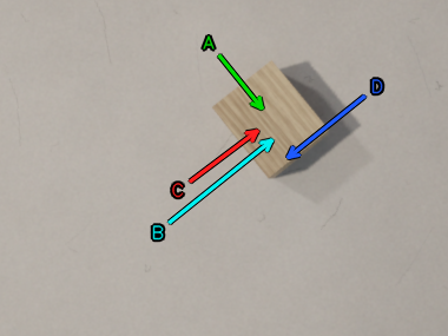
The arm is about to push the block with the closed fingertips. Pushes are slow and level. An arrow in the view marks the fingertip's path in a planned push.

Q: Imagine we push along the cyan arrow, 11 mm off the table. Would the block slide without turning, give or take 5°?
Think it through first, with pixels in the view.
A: The push goes from (169, 222) to (271, 140).
In the view, it goes mostly right.
The center of mass is at (272, 121).
The push's line passes below the center of mass.
Pushing right, below the center of mass, turns it counterclockwise.
Answer: No.
